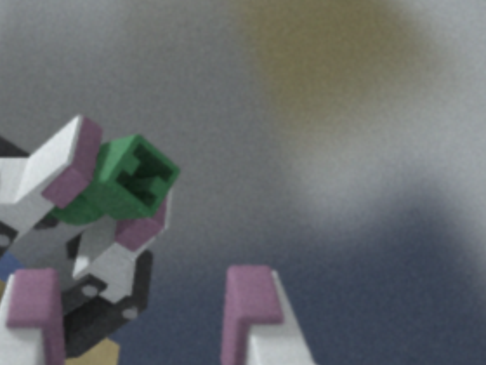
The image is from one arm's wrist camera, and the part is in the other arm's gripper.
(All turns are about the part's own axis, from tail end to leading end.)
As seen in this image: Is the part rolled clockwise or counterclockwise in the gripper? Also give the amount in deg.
clockwise, 6°
